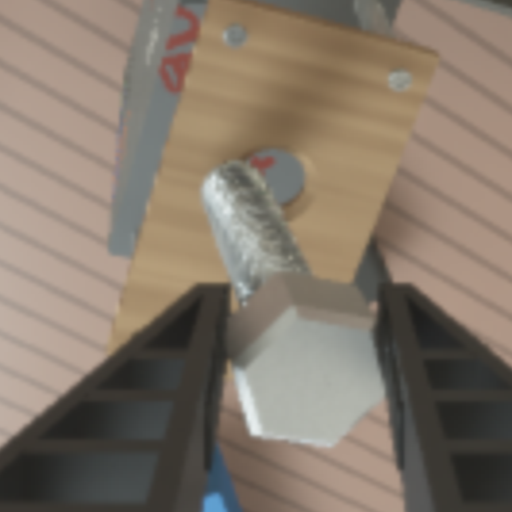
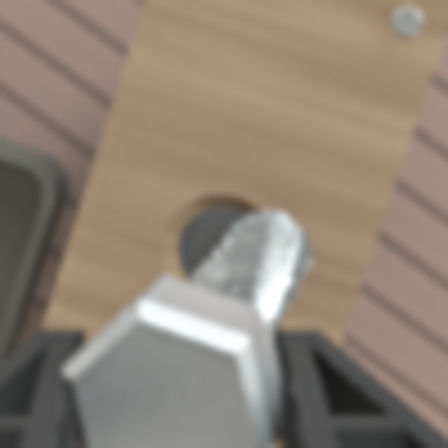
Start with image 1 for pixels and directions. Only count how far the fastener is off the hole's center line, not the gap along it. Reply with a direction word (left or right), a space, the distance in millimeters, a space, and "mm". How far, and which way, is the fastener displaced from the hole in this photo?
left 7 mm

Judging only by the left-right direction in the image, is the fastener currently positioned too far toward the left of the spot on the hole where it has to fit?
Yes

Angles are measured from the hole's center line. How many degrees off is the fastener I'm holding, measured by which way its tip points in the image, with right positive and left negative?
-7°

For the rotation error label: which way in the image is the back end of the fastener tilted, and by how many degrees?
Right, 7°

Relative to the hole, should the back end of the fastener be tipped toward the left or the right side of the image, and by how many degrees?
Toward the left side, 7 degrees

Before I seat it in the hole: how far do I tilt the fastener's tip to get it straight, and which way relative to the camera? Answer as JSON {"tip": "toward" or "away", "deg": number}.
{"tip": "toward", "deg": 6}
